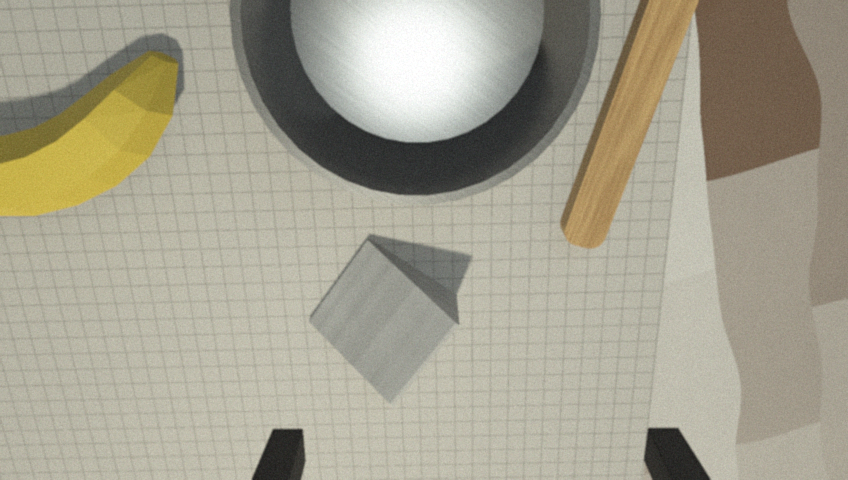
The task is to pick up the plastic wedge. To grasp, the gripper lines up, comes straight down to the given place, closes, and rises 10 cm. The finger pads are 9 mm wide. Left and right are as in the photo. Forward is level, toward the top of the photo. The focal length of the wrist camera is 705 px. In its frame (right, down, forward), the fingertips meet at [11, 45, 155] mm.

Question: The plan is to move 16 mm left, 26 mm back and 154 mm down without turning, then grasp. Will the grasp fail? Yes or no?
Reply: Yes

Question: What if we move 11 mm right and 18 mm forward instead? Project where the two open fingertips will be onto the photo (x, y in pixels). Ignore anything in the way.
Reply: [350, 374] and [707, 372]

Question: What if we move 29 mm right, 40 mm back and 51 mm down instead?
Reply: [431, 447] and [675, 446]

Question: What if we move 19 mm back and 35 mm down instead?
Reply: [329, 420] and [600, 420]

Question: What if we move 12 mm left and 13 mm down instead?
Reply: [261, 410] and [577, 409]

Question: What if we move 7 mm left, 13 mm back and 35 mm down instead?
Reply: [302, 403] and [577, 402]

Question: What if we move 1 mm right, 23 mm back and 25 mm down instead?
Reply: [328, 455] and [611, 454]

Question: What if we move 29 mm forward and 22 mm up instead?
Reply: [274, 388] and [700, 387]
